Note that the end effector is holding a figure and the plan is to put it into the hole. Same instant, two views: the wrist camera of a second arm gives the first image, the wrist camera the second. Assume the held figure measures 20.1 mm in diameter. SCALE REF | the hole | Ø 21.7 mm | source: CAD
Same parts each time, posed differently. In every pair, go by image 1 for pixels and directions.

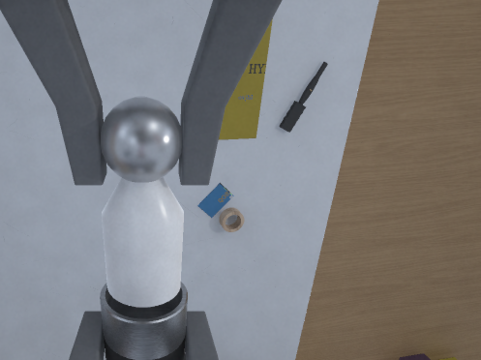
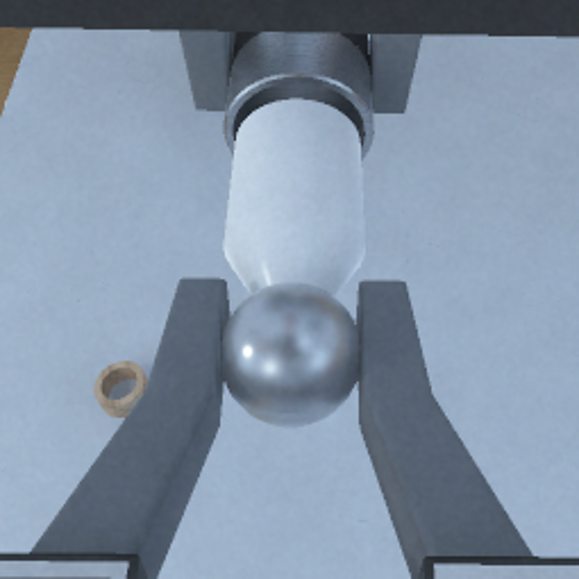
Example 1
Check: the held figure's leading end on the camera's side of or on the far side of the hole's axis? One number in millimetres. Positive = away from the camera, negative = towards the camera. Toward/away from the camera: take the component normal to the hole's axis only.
-0.2
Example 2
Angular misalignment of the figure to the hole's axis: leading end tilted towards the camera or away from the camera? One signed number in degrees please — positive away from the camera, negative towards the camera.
0
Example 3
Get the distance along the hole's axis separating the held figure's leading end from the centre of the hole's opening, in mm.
2.8

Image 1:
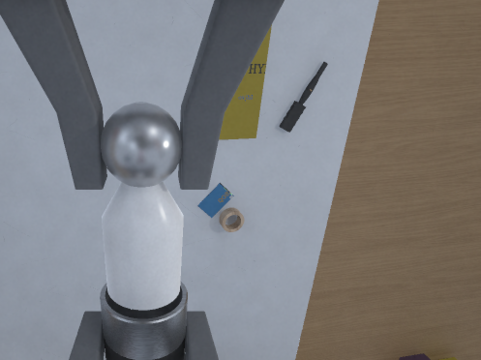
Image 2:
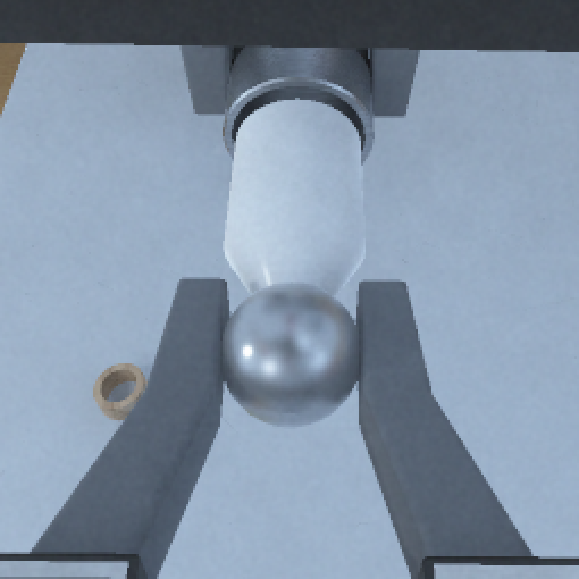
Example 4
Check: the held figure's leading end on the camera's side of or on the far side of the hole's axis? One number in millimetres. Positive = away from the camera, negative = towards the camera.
0.0
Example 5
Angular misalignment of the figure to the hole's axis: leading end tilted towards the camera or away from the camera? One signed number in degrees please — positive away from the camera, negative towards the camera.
0
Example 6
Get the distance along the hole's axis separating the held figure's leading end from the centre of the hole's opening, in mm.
1.7

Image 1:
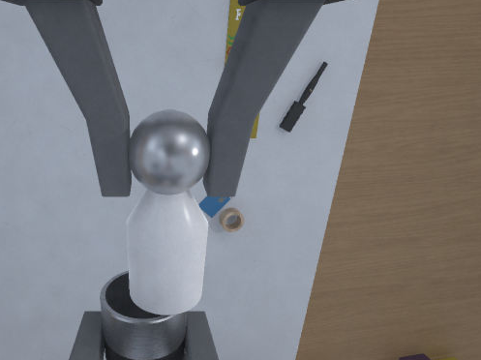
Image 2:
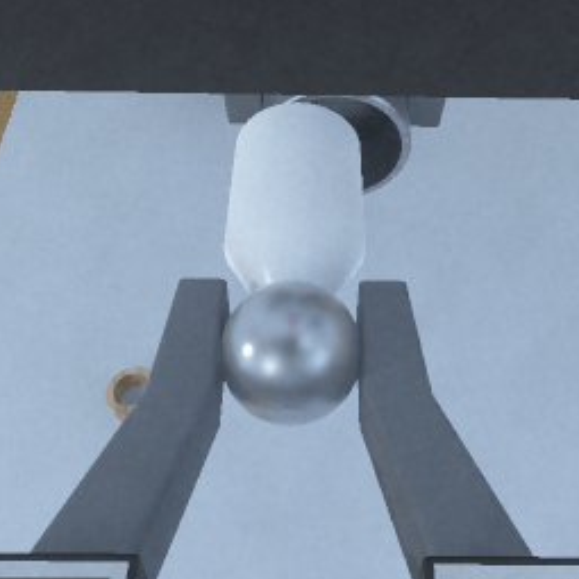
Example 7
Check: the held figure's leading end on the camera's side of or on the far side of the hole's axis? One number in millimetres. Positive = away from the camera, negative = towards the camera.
0.0
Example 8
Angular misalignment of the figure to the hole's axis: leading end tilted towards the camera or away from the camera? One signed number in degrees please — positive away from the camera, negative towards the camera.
+2
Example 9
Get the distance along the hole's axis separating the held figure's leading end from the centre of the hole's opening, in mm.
0.4

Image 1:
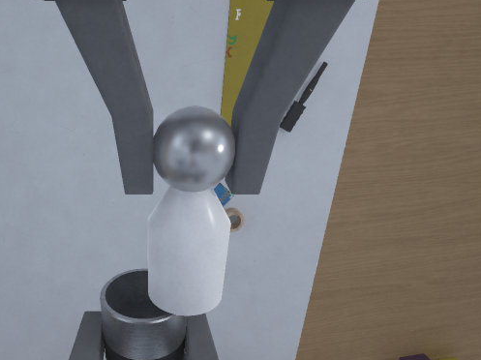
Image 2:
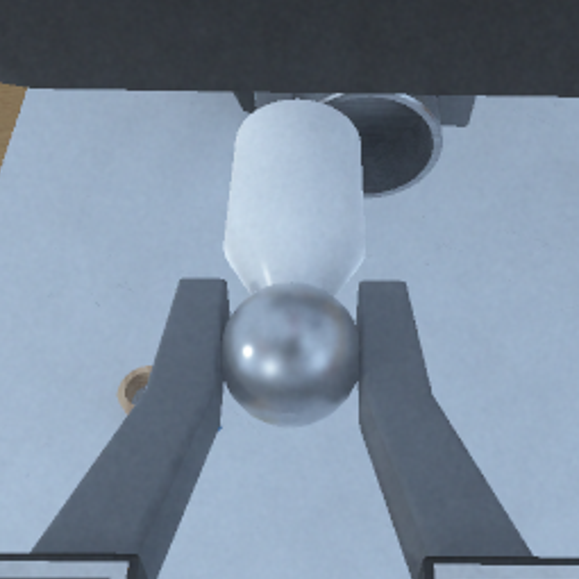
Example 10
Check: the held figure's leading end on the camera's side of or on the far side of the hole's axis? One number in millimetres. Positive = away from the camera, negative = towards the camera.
-1.0
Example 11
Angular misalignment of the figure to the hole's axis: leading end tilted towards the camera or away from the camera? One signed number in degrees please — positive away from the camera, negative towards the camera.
0
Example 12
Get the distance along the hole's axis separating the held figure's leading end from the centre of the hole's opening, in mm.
1.2

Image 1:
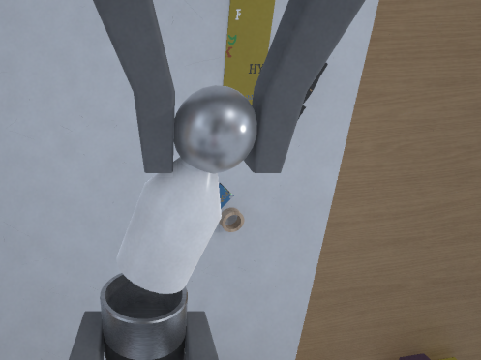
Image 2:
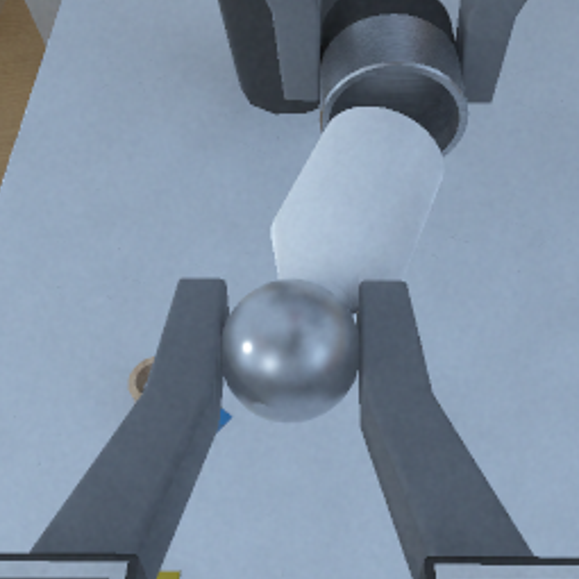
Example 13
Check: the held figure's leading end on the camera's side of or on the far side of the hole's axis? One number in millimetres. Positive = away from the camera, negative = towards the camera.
+0.4
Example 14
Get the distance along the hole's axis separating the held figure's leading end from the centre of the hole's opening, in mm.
7.3

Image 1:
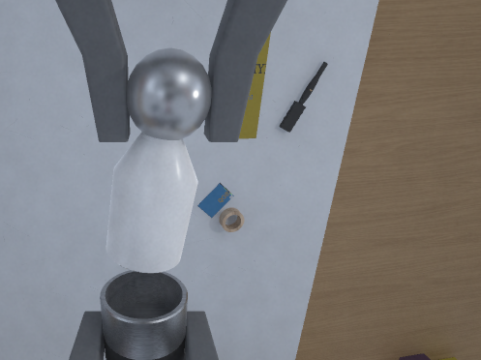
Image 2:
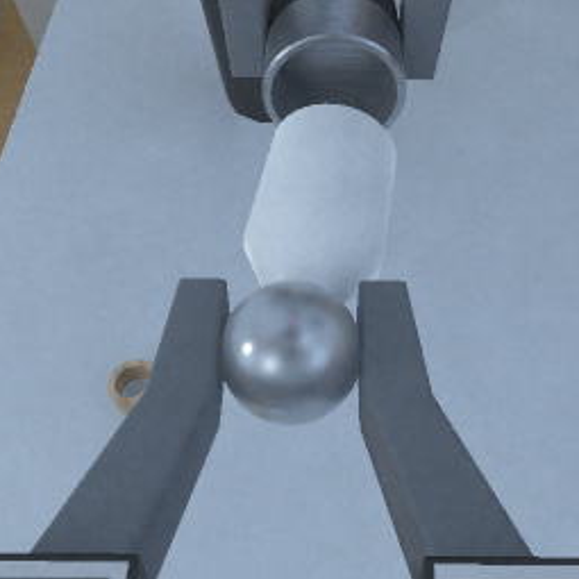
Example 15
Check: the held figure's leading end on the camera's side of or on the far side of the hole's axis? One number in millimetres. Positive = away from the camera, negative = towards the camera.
+2.1
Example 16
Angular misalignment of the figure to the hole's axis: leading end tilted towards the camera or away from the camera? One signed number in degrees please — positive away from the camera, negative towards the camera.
0
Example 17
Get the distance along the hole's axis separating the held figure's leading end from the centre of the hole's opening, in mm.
11.9
